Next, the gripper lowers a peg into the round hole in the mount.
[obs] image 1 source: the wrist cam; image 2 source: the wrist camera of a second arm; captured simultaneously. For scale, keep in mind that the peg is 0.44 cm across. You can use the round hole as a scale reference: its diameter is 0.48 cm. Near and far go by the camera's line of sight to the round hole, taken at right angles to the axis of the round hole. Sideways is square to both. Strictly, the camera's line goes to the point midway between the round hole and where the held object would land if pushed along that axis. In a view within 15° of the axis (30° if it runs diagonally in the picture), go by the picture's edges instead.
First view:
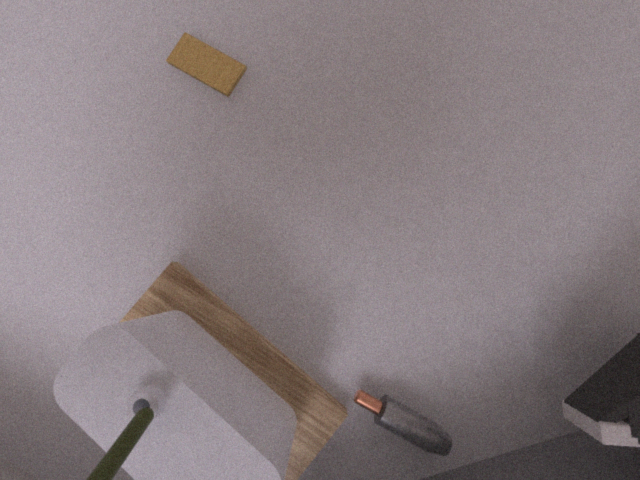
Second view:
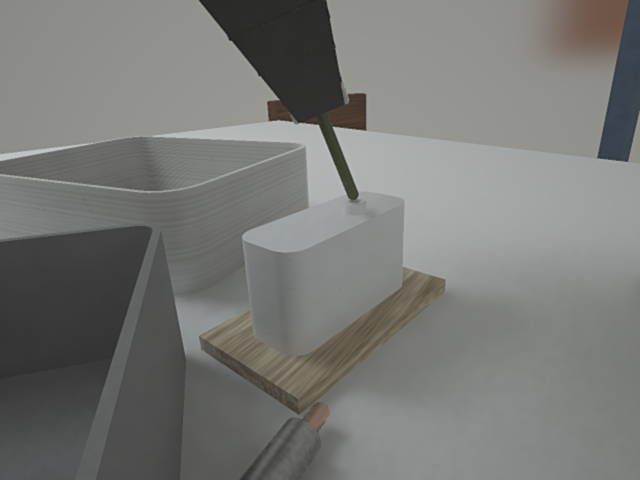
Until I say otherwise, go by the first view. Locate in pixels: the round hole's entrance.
(141, 407)
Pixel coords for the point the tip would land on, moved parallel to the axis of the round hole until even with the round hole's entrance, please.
(152, 407)
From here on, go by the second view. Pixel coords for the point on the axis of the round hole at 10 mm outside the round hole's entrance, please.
(354, 175)
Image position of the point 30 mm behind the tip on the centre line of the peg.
(324, 123)
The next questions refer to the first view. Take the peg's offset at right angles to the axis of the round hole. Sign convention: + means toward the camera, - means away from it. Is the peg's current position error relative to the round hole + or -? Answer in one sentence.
The error is +.
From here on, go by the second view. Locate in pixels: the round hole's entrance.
(354, 201)
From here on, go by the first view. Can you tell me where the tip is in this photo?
(149, 410)
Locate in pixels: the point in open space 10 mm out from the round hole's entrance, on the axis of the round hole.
(116, 425)
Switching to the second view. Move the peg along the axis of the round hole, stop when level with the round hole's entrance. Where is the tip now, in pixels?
(355, 203)
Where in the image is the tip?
(355, 199)
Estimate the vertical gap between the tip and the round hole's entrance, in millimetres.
2 mm
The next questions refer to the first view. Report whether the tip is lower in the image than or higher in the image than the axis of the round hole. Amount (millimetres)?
Lower, 2 mm
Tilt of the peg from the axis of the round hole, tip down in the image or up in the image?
Up
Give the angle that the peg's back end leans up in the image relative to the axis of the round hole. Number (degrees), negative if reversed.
-16
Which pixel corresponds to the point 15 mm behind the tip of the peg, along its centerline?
(111, 462)
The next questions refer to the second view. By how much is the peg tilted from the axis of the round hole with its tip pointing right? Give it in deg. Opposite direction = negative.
20
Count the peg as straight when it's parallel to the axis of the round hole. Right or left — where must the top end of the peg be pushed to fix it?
It must be pushed to the right.
